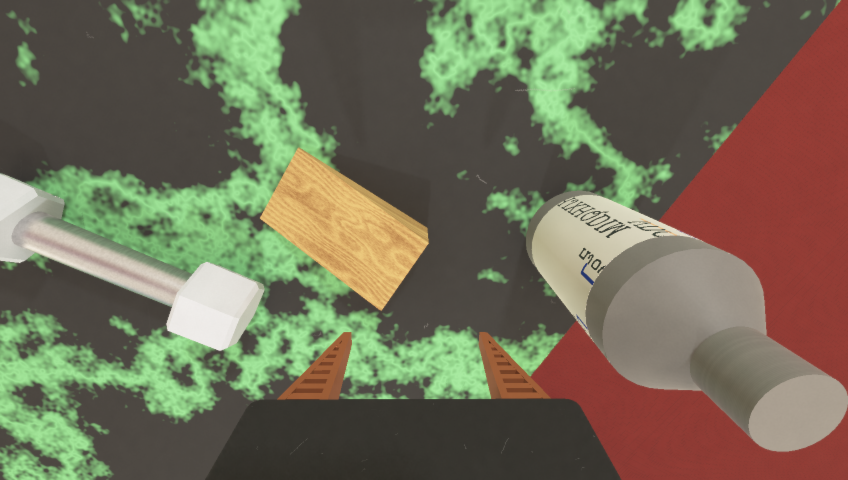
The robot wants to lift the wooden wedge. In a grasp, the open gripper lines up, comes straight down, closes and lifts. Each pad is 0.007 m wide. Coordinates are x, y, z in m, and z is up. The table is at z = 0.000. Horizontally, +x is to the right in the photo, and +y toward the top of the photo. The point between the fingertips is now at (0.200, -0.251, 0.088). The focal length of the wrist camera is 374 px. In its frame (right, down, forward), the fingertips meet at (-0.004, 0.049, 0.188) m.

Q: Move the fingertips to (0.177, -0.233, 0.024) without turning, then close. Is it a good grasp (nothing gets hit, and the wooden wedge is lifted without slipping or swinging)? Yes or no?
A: No

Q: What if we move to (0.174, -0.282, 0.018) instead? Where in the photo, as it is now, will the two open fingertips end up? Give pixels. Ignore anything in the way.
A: (332, 320) and (423, 320)

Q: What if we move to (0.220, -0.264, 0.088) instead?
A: (392, 360) and (516, 360)

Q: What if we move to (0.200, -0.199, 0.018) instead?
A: (364, 203) and (465, 204)

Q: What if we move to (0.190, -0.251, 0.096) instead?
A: (326, 347) and (459, 347)
